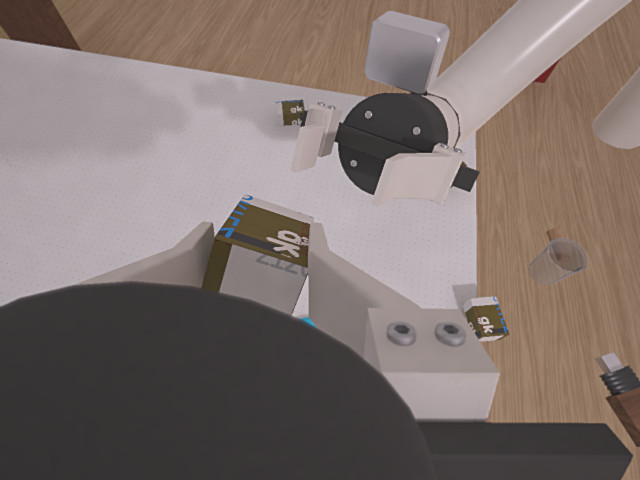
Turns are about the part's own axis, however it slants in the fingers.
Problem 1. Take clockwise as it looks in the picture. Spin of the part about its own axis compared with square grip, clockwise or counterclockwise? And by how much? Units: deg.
19.1° clockwise

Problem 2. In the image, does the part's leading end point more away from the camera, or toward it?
away

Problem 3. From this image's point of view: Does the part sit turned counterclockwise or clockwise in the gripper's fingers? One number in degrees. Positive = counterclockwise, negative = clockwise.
-19.1

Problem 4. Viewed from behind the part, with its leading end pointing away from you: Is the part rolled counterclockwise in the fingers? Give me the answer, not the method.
no
